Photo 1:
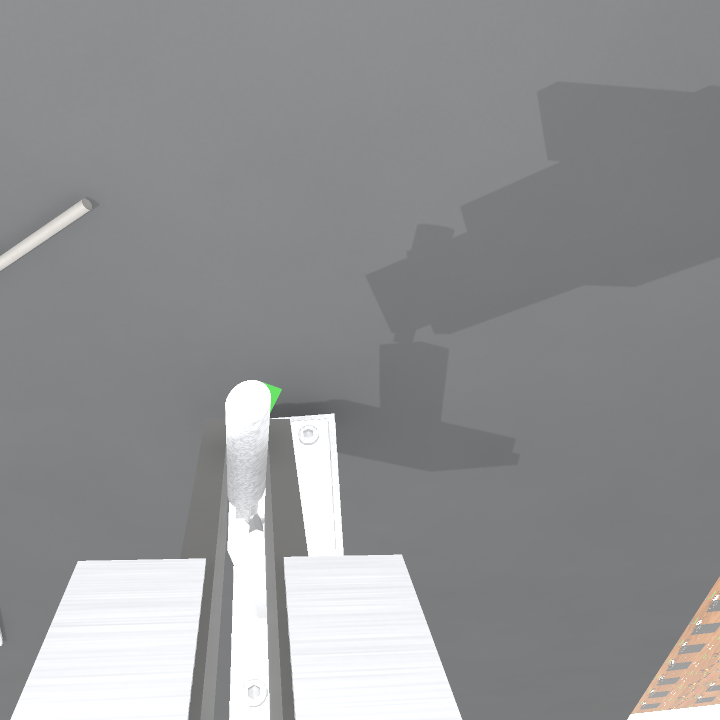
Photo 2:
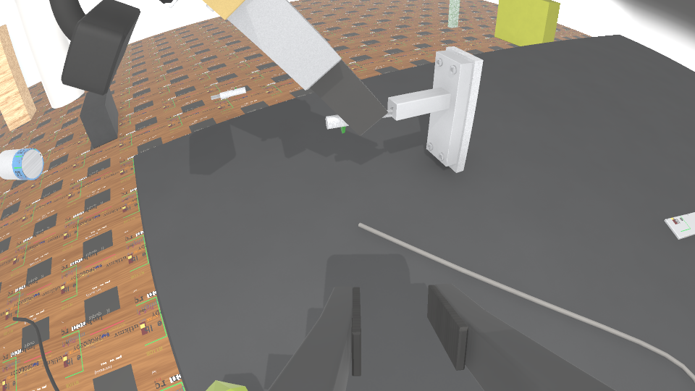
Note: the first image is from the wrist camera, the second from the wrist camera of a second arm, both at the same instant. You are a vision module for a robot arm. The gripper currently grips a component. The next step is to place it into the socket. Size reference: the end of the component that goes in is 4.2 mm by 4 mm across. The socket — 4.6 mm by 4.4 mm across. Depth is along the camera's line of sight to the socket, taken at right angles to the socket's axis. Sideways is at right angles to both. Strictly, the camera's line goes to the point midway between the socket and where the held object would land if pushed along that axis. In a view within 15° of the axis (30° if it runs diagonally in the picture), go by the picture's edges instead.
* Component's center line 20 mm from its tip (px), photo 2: (359, 117)
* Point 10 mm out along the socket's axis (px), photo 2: (377, 112)
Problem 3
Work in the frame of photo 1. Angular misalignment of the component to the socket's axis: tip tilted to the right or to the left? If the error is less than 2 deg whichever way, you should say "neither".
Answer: Left
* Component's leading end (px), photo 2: (391, 113)
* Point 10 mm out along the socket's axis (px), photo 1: (248, 500)
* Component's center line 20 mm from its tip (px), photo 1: (247, 462)
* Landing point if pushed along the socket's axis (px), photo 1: (247, 516)
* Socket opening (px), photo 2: (391, 109)
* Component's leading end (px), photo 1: (246, 513)
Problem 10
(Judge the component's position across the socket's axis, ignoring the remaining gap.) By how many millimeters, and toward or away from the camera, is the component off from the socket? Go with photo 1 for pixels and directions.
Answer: 2 mm away from the camera.
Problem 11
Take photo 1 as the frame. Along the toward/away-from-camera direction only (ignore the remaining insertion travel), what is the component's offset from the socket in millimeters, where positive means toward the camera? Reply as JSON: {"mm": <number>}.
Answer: {"mm": -2}
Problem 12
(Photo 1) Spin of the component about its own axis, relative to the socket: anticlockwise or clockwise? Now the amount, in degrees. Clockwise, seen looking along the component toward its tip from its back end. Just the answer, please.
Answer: 23 deg clockwise
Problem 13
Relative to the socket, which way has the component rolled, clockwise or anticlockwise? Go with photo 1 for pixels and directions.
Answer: Clockwise
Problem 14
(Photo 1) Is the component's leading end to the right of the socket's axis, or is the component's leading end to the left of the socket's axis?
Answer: Left
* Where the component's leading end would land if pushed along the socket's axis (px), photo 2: (393, 112)
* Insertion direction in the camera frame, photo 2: [0.91, -0.29, 0.29]
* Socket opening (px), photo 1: (256, 523)
